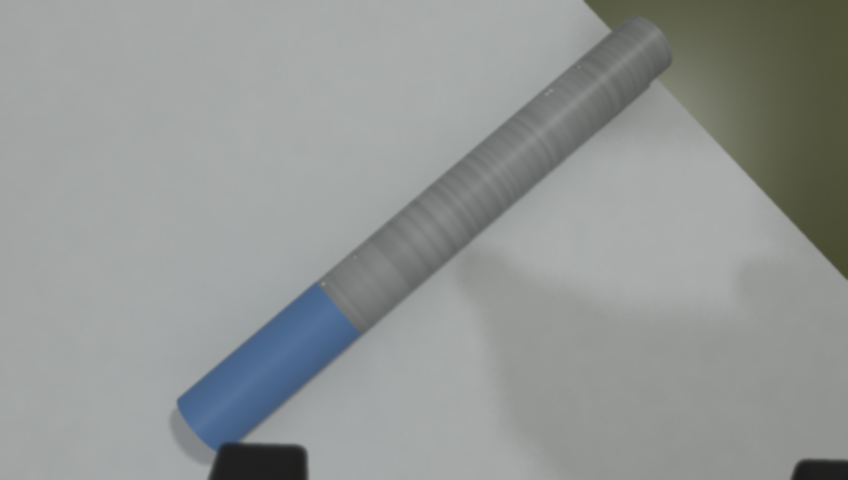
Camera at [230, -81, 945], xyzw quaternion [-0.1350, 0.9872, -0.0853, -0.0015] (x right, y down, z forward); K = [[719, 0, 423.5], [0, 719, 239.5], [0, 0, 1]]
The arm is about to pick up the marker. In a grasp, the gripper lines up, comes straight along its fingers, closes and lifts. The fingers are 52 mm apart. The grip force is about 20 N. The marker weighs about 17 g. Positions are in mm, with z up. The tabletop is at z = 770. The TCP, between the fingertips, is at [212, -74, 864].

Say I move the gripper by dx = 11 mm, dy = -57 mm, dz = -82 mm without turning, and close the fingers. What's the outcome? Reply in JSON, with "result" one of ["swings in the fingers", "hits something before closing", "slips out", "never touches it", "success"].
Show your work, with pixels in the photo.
Open fingertips: [382, 163] and [603, 171]
Their height above the table: 12 mm
Way in: clear.
The fingers overlap it by 6 mm from their tips.
They meet a corner or a slope.
That's too steep for friction to hold.
Answer: {"result": "slips out"}
